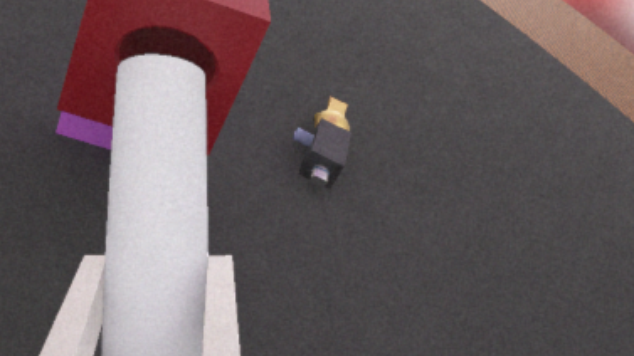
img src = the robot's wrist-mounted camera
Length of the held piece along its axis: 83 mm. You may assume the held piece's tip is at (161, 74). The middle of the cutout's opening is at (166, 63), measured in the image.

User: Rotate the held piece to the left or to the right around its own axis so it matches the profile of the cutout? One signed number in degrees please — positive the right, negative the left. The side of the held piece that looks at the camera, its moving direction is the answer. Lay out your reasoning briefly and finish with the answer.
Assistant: Across its leading end, its midline runs from (118, 67) to (203, 81)
Matched to the cutout, that would run from (118, 66) to (203, 82)
So it's rolled about 2° to the left
So: 2
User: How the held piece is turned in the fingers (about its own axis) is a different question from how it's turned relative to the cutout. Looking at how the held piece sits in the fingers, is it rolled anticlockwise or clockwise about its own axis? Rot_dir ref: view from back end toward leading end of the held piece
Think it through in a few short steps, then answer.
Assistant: Across its leading end, its midline runs from (118, 67) to (203, 81)
Square in the fingers, that would run from (118, 76) to (205, 72)
So it's rolled about 20° clockwise
So: clockwise
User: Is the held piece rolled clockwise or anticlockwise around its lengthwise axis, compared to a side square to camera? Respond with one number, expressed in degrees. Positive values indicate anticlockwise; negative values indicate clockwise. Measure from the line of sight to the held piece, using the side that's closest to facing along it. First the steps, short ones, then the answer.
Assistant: Across its leading end, its midline runs from (118, 67) to (203, 81)
Square to the camera, that would run from (117, 72) to (205, 75)
So it's rolled about 13° clockwise
So: -13
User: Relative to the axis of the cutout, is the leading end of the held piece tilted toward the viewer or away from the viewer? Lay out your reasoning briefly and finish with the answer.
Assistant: If it were straight, the held piece would be seen about 32° from end-on
It's seen about 55° from end-on
Its back end leans 55 - 32 = 23° away from the viewer, so its leading end points toward the viewer
So: toward
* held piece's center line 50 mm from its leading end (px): (157, 263)
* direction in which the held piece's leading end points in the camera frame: [-0.03, -0.83, 0.56]
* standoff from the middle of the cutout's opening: 4.2 mm
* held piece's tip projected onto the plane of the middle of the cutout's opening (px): (163, 65)
